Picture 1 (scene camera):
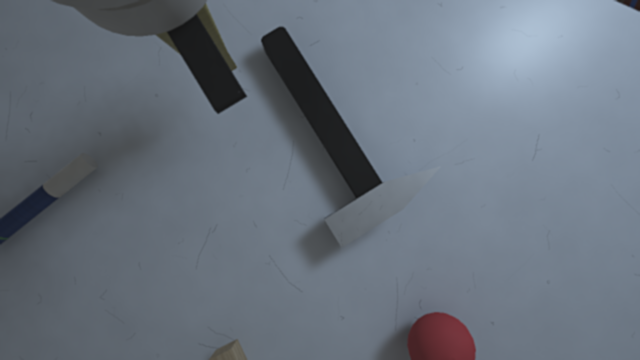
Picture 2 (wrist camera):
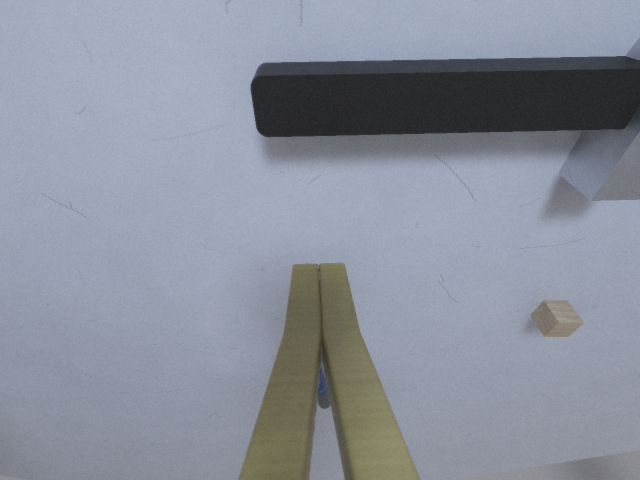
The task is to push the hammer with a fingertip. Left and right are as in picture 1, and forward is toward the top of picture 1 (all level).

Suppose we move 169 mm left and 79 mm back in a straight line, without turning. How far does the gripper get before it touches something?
All the way
